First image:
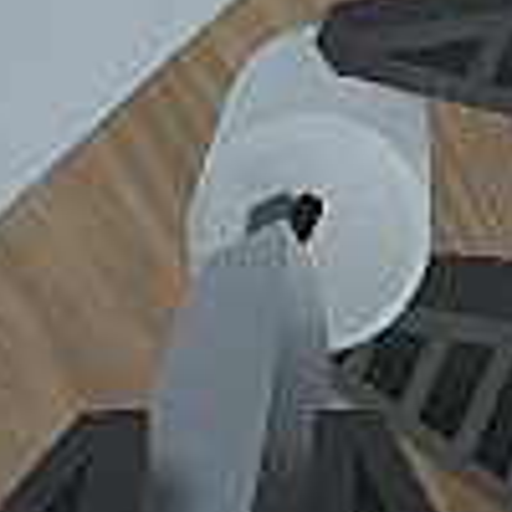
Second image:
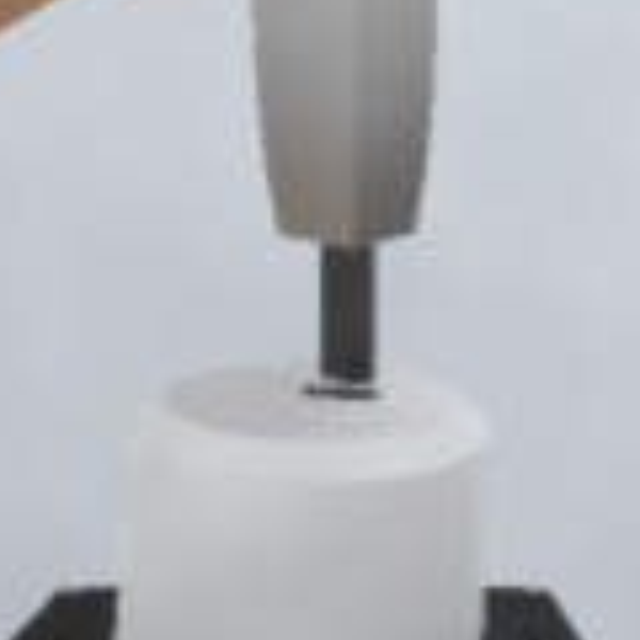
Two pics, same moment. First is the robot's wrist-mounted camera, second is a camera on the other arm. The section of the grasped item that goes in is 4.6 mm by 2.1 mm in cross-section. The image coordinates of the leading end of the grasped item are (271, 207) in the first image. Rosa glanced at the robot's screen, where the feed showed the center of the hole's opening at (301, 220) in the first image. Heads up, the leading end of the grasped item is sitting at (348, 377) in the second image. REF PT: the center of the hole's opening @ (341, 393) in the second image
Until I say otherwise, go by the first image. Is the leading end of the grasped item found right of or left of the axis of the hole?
left

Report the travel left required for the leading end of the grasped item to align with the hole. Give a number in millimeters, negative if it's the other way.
-3.1

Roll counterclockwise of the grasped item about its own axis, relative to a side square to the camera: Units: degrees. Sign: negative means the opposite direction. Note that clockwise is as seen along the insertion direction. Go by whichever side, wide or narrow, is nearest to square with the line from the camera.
+35

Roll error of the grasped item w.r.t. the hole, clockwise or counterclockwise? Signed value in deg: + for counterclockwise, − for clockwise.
-35

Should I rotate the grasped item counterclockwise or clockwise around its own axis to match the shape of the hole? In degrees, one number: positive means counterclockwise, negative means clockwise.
+35

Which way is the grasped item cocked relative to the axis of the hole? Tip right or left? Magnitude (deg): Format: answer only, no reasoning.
2° left

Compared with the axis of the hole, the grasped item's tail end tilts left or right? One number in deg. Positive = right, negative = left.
+2

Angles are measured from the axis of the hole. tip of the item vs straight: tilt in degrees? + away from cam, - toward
-4°

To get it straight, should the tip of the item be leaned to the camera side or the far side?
Lean it 4° to the far side.
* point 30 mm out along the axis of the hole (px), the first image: (270, 399)
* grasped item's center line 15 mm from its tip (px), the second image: (345, 159)
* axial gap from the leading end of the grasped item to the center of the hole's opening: 0.3 mm
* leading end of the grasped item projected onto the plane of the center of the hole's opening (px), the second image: (348, 381)
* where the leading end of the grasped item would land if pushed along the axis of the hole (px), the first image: (271, 206)
